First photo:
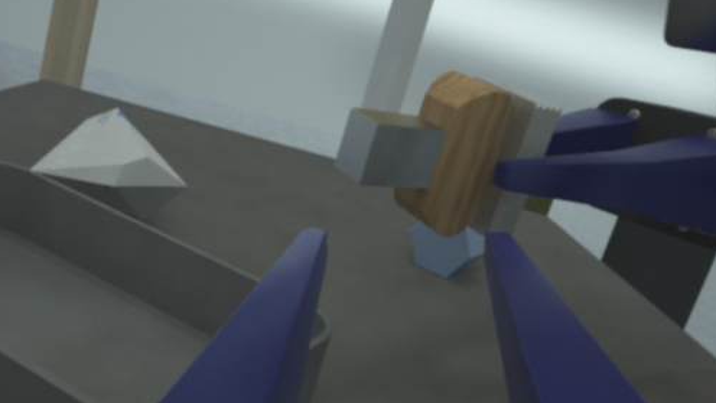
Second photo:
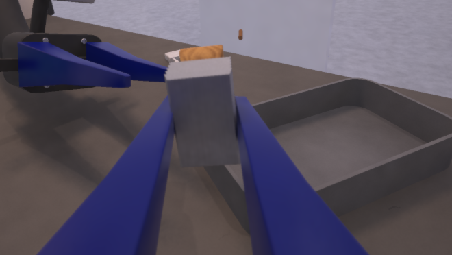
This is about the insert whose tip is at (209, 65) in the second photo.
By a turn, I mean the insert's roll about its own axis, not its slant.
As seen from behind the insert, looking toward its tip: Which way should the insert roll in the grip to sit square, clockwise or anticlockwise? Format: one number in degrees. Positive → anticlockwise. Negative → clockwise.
-7
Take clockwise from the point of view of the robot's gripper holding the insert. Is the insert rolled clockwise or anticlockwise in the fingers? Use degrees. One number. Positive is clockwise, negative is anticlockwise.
-7
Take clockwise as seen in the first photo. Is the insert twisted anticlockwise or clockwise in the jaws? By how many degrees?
Clockwise, 7°
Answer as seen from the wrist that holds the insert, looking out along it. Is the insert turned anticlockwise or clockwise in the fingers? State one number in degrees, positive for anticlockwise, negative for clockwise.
7
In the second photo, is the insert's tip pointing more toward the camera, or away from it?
Away
